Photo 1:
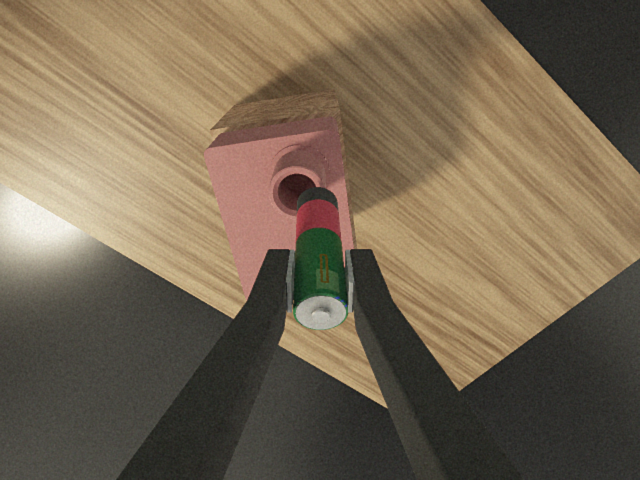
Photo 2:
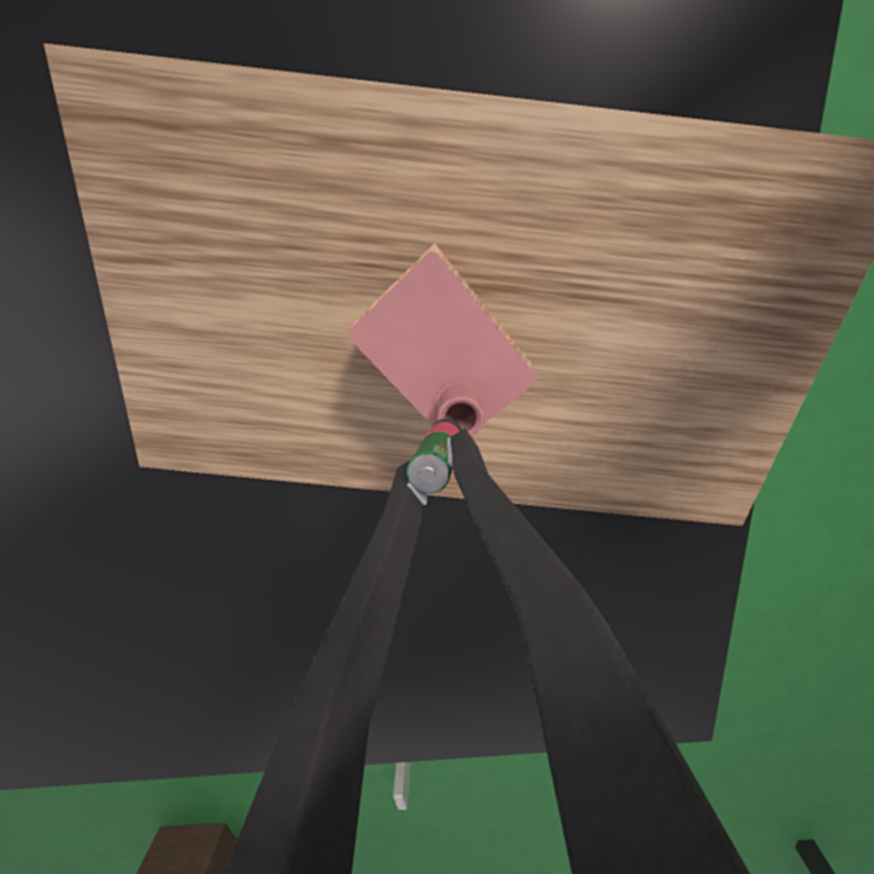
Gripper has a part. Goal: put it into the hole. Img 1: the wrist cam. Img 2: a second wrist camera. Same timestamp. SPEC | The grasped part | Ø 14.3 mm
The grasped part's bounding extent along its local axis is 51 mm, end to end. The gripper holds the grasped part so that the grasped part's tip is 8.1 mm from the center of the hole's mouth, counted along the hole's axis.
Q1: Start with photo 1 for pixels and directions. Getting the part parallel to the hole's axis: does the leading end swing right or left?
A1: right
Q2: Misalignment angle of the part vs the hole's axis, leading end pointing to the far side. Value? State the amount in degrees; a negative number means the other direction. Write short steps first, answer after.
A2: If it were straight, the part would be seen about 23° from end-on
It's seen about 34° from end-on
Its rear end leans 34 - 23 = 11° to the far side, so its leading end points to the near side
=> -11
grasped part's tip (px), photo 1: [317, 203]
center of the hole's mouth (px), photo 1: [297, 194]
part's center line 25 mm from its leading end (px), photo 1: [318, 250]
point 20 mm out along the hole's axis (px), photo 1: [294, 217]
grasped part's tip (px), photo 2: [446, 433]
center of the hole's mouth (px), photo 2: [460, 419]
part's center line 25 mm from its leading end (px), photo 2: [438, 450]
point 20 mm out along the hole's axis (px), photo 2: [462, 437]
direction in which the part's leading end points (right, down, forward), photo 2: [0.14, -0.26, 0.96]
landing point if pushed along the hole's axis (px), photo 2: [446, 426]
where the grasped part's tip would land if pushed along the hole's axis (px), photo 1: [317, 195]
